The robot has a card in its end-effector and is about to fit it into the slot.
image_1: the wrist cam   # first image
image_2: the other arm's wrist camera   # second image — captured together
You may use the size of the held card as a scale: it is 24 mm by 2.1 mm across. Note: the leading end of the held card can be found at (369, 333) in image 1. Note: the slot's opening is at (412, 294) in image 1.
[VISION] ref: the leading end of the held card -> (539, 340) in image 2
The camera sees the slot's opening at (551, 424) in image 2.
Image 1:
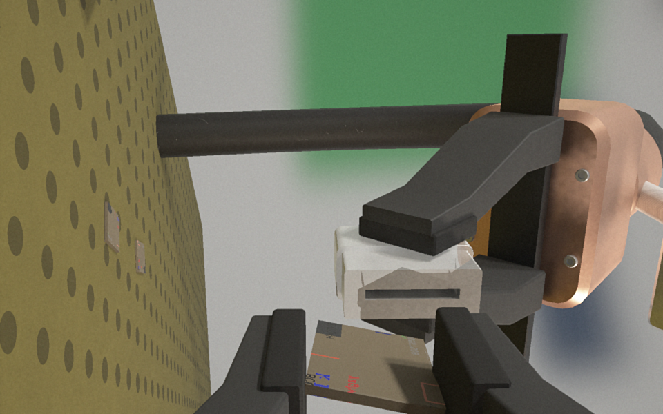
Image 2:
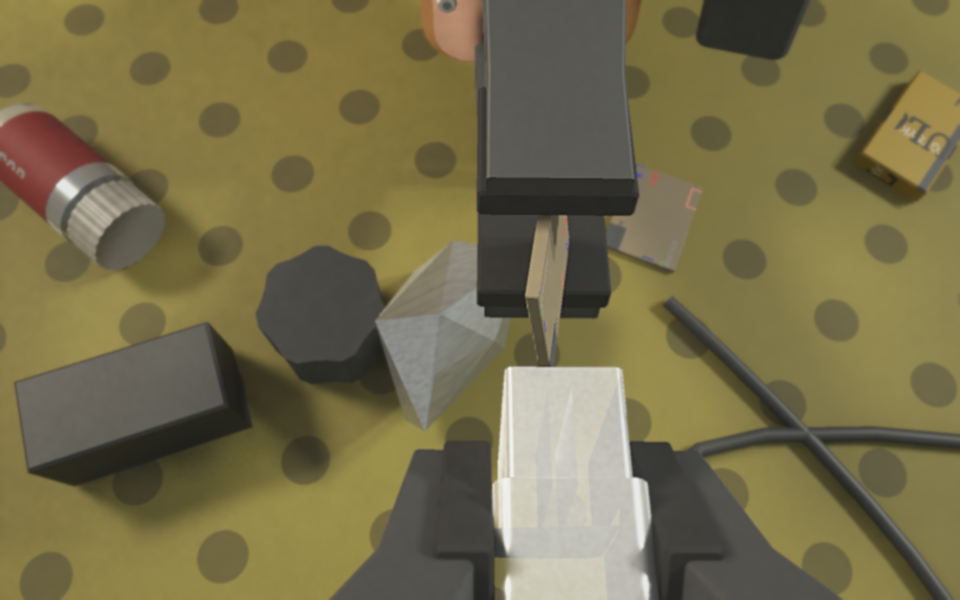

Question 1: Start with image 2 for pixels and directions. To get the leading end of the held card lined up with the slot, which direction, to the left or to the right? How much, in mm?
1.3 mm right

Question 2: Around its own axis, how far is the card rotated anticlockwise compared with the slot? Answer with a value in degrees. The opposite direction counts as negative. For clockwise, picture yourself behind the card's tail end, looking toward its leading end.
-10

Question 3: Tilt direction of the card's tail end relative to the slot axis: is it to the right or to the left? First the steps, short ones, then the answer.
Leading end at (539, 340)
20 mm back along its center line: (552, 247)
If it were straight, that would be at (535, 241)
The difference has a component of 16.7 px to the right
At about 5.59 px/mm, that's 16.7 / 5.59 = 3.0 mm
Its tail end leans asin(3.0 / 20) = 9° that way, so its leading end points to the left
Answer: right

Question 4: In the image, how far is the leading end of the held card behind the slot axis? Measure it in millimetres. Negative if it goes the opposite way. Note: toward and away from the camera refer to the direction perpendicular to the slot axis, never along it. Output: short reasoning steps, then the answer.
Image 2: leading end at (539, 340), slot at (551, 424)
Image 1: leading end at (369, 333), slot at (412, 294)
Let g be the gap along the axis, d the offset away from image 2's camera, and s the offset to the right in image 2
s ≈ -1.3 mm
In image 2 it looks 13.8 mm out along the axis: 0.93 g - 0.37 d = 13.8
In image 1 it looks -12.2 mm across the axis (right is positive): -0.89 d + 0.46 s = -12.2
Solving: g = 20.0 mm, d = 13.0 mm
Answer: 13.0

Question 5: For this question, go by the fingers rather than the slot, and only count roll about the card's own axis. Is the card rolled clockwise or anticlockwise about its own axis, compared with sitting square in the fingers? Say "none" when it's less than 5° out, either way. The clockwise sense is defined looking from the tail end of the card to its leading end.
clockwise

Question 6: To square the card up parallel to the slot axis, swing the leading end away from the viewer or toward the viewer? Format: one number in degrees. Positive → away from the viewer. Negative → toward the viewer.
5
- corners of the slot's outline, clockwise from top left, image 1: (365, 289), (460, 288), (459, 299), (365, 300)
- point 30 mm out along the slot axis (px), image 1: (437, 356)
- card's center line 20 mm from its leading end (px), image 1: (372, 371)
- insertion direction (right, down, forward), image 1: [-0.03, -0.28, 0.96]
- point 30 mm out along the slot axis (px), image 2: (543, 245)
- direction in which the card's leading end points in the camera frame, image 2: [-0.16, 0.81, -0.57]
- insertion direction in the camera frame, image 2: [0.00, 0.86, -0.51]
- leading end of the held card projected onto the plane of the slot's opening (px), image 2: (544, 456)
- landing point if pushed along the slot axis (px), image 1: (362, 295)
